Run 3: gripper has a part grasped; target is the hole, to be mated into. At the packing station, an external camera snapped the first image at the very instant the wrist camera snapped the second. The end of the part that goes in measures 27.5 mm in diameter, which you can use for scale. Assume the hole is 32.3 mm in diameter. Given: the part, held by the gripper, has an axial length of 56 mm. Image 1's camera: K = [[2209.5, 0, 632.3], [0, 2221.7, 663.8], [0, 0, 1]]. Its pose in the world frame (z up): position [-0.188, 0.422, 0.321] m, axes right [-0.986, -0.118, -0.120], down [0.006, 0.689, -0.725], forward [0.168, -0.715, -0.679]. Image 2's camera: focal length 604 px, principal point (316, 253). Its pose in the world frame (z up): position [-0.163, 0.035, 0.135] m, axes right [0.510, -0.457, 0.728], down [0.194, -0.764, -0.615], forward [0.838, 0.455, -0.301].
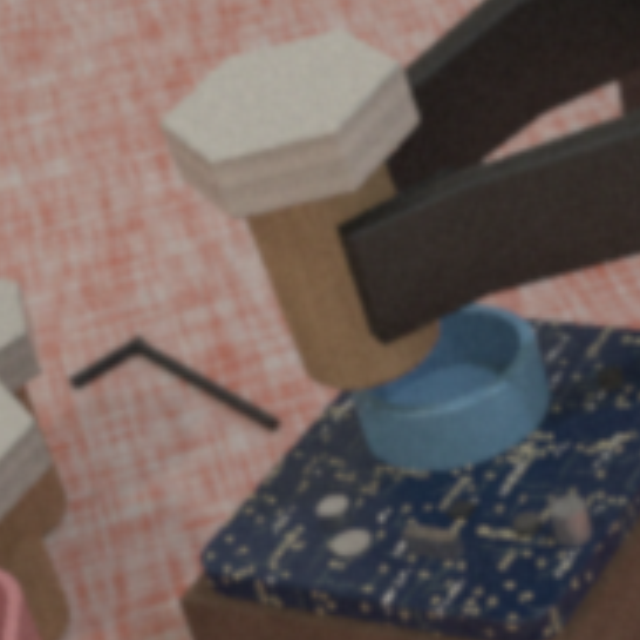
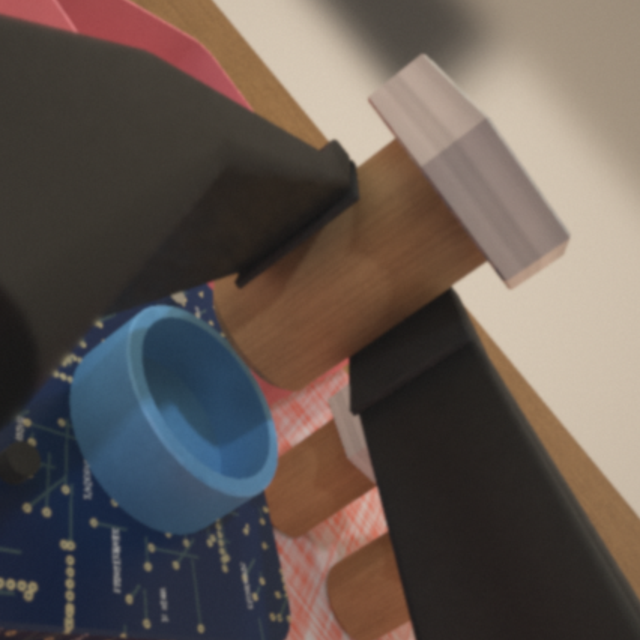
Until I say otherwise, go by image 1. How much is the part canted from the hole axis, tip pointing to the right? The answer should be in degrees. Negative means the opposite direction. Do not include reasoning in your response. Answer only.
2

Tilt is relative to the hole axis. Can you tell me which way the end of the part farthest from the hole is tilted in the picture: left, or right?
Left

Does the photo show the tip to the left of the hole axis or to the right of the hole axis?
Left

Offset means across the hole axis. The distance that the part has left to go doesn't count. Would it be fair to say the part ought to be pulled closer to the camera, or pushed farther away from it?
pushed

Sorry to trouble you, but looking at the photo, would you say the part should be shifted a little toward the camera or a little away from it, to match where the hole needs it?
away
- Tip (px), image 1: (374, 353)
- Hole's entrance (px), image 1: (441, 357)
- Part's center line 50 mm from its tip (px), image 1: (290, 123)
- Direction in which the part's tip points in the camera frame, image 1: [0.23, 0.72, 0.65]
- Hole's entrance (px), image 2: (210, 393)
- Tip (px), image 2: (254, 335)
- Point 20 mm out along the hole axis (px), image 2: (297, 332)
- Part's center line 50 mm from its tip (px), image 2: (468, 179)
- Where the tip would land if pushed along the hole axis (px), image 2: (224, 357)
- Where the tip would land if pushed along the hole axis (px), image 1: (385, 386)
